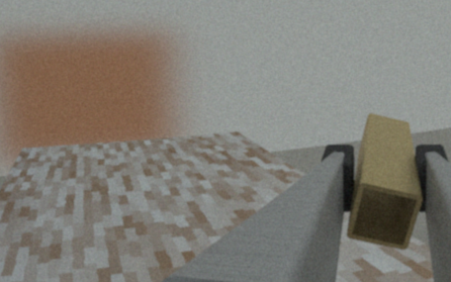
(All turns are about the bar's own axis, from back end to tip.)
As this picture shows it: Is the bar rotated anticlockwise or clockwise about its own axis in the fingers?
clockwise
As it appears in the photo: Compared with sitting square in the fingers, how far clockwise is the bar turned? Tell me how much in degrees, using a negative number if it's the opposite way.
14
